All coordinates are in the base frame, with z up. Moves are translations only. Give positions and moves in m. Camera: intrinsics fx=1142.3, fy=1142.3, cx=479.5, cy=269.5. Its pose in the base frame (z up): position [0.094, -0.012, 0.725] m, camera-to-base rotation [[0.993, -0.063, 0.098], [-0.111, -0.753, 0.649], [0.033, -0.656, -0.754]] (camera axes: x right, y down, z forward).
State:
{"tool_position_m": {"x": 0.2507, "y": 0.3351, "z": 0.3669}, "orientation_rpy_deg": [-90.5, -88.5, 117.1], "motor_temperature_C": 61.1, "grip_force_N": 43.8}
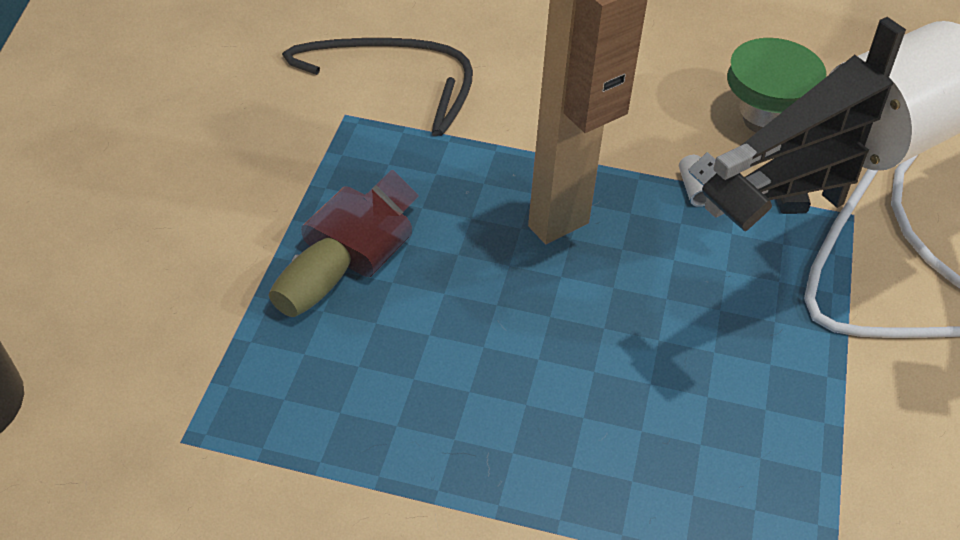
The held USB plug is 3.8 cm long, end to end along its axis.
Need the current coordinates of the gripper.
{"x": 0.2507, "y": 0.3351, "z": 0.3669}
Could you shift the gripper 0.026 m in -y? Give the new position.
{"x": 0.2507, "y": 0.3091, "z": 0.3669}
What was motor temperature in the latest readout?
61.1 C
